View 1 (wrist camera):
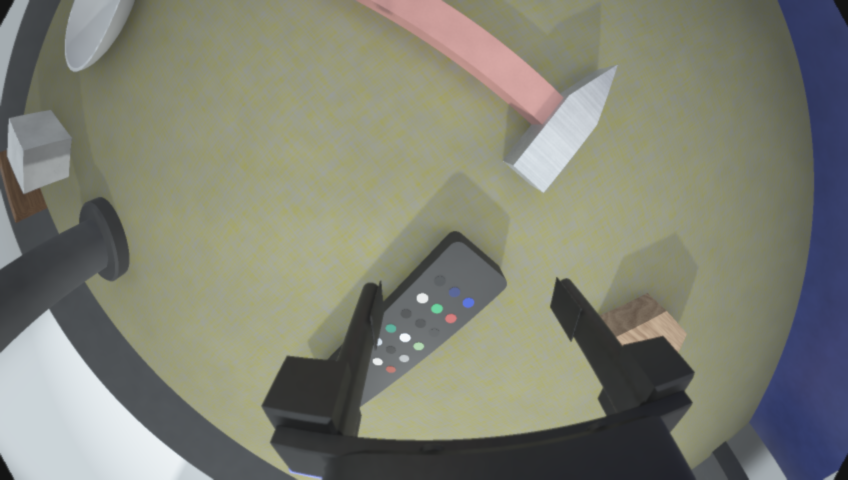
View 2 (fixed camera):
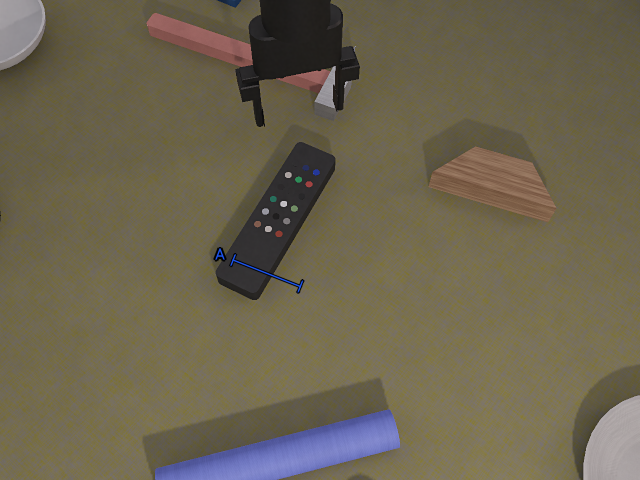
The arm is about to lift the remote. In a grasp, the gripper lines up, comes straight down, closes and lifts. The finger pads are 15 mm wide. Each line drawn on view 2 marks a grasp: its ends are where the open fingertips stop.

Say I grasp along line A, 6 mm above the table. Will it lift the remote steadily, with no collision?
No
